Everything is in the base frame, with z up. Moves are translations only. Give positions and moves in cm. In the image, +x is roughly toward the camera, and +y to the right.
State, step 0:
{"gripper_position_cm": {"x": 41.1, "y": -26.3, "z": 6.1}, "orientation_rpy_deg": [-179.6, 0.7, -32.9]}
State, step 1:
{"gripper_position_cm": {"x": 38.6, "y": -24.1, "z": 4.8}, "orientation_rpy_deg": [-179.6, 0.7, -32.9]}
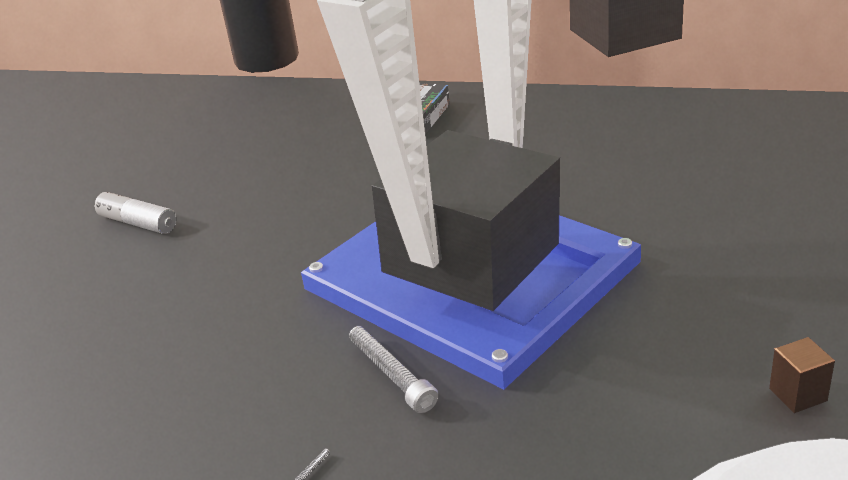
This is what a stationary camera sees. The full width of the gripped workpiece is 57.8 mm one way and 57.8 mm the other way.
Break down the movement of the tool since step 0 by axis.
{"x": -2.5, "y": 2.2, "z": -1.3}

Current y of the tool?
-24.1

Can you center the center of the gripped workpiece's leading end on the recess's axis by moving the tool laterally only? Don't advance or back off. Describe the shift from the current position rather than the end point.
{"x": -1.7, "y": 1.7, "z": 0.0}

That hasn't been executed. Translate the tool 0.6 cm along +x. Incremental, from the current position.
{"x": 0.6, "y": 0.0, "z": 0.0}
